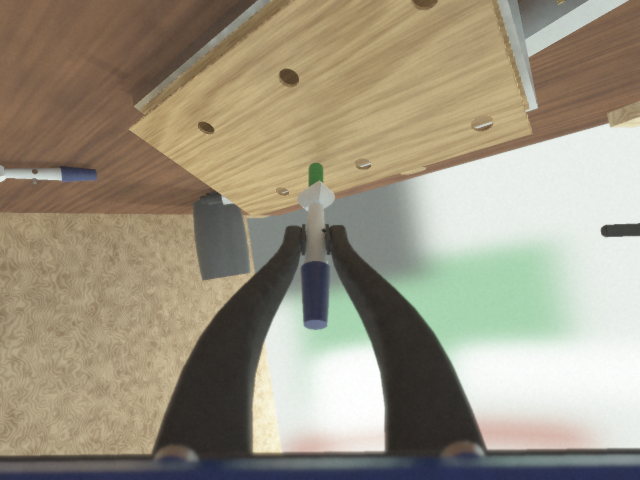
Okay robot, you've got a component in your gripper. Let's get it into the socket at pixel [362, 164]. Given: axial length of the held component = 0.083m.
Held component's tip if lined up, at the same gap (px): [361, 172]
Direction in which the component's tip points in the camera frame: [0.01, -0.81, 0.59]
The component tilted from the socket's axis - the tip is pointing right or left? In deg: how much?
Left, 10°
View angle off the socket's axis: 50°
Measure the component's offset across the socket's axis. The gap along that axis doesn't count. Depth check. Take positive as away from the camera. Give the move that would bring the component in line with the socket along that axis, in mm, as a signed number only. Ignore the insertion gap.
-2.9
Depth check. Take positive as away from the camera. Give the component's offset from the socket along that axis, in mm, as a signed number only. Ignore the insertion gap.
+2.9
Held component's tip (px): [315, 168]
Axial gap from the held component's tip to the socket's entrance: 5.4 mm
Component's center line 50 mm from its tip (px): [315, 250]
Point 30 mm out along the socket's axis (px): [354, 215]
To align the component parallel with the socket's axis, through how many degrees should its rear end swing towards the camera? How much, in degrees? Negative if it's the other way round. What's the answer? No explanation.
-10
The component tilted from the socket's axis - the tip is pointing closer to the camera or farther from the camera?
Farther
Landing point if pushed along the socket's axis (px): [317, 159]
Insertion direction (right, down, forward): [0.18, -0.88, 0.45]
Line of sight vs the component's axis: 42°
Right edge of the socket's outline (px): [370, 165]
